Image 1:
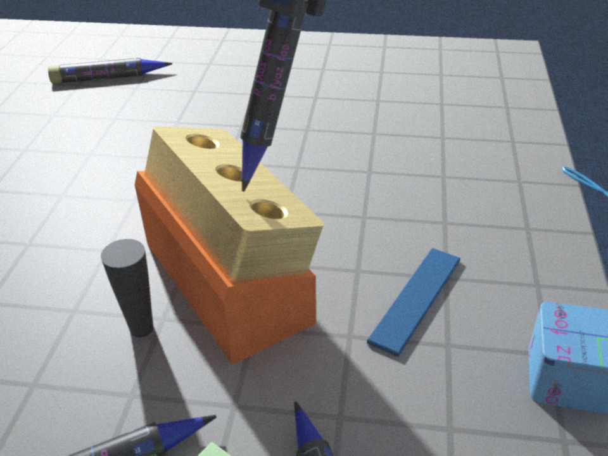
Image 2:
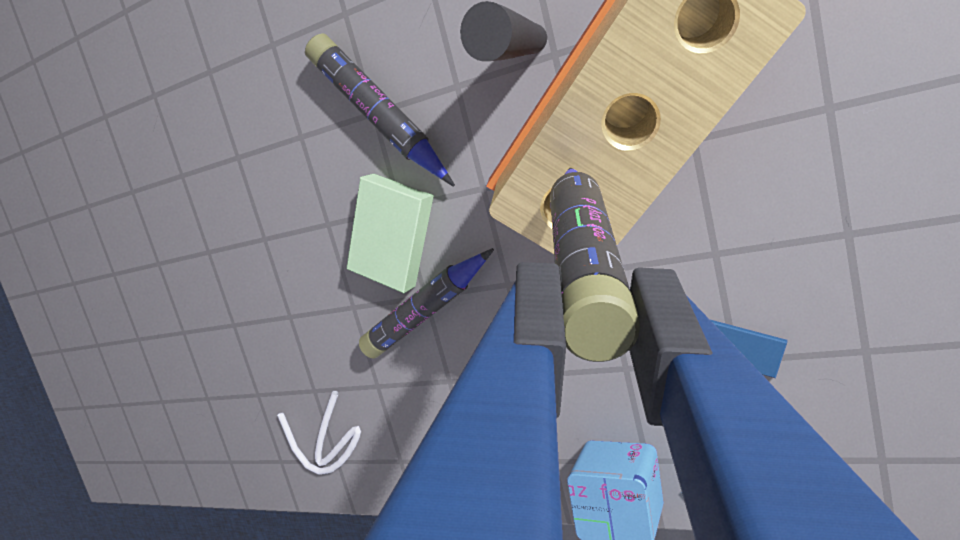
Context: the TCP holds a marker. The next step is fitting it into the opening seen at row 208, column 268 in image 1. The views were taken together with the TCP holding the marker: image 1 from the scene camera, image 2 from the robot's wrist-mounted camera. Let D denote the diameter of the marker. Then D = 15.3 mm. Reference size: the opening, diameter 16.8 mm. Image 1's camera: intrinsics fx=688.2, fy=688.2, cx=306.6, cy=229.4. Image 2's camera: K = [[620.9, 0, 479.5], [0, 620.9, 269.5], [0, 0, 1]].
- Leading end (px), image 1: (243, 191)
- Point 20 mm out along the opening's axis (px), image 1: (279, 172)
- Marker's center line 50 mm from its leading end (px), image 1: (267, 93)
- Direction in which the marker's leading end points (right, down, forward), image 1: [-0.26, 0.88, 0.40]
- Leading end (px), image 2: (570, 169)
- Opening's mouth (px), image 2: (566, 208)
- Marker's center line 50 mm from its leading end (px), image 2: (580, 225)
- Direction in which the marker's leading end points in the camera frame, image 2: [0.08, -0.45, 0.89]
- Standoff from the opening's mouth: 3 mm
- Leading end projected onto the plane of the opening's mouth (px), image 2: (570, 167)
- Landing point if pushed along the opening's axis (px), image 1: (241, 195)
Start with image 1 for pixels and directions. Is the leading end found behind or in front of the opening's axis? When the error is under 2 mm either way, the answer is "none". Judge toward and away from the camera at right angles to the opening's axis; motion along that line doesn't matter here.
Behind
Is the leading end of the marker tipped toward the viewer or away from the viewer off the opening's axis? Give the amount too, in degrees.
Toward, 3°
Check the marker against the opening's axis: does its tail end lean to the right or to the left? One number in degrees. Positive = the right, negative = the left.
-1
